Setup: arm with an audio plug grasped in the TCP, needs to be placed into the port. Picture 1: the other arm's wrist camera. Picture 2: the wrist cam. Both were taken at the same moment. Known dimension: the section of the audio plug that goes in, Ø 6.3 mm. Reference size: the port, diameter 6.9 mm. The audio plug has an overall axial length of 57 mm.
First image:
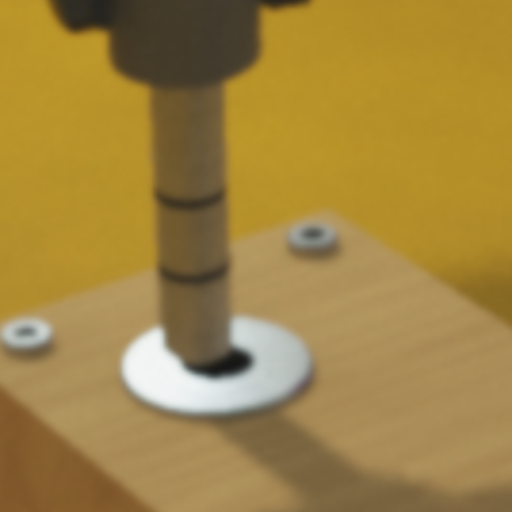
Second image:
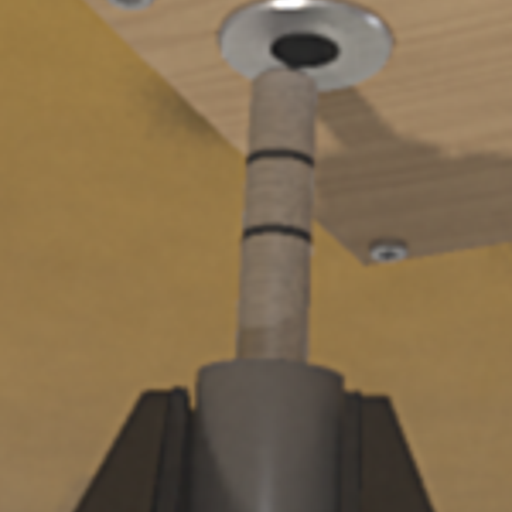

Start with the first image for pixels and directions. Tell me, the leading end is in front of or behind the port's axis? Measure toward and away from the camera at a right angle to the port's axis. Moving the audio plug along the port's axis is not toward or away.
In front
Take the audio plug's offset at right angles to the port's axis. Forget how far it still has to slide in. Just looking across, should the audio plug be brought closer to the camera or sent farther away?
farther away
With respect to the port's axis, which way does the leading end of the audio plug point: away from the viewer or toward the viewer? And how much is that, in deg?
3° away
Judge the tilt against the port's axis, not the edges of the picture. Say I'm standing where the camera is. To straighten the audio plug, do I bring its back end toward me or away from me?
Away
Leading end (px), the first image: (197, 352)
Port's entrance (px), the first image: (216, 362)
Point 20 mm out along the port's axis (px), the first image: (209, 161)
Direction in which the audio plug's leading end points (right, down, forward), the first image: [0.12, 0.81, 0.58]
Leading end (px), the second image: (284, 76)
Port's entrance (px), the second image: (304, 50)
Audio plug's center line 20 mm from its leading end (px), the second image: (275, 271)
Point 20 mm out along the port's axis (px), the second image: (298, 239)
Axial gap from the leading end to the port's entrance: 2.2 mm
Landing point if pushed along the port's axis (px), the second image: (285, 57)
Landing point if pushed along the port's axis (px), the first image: (197, 373)
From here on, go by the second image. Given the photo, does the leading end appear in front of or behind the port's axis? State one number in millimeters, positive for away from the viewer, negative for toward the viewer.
1.6
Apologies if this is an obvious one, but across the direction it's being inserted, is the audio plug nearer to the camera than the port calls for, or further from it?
further
